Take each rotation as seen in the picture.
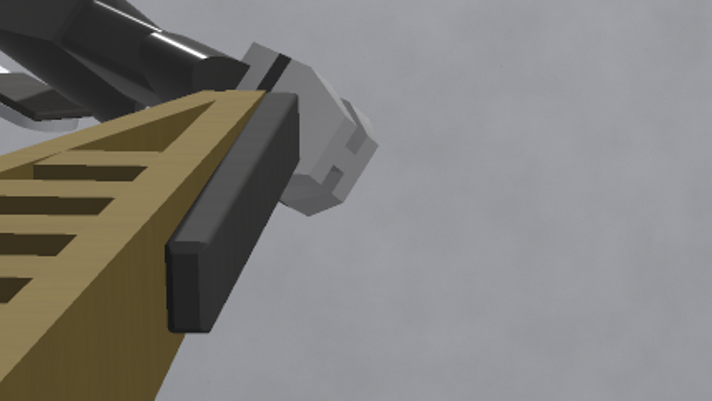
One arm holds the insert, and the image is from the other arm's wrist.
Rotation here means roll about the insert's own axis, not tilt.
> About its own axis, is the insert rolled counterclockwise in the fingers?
no

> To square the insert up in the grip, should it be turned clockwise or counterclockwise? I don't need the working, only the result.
counterclockwise
